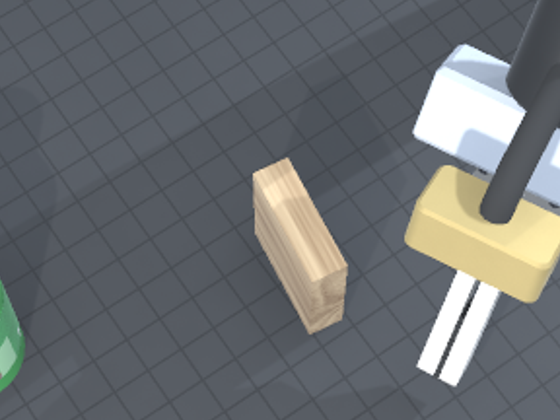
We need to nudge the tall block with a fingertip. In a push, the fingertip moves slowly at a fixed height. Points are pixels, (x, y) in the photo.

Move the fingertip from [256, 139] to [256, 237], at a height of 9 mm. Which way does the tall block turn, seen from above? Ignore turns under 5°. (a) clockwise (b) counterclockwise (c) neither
b
